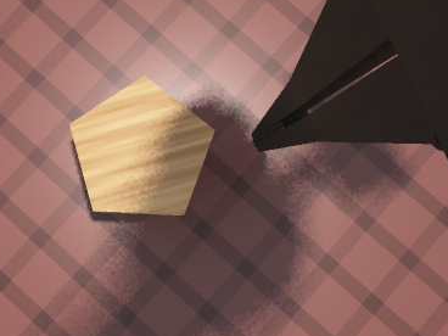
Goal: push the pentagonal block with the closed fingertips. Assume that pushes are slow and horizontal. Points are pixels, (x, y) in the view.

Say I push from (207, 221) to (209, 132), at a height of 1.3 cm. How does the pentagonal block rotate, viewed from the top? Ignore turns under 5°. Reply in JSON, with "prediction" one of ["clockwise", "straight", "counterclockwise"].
{"prediction": "counterclockwise"}
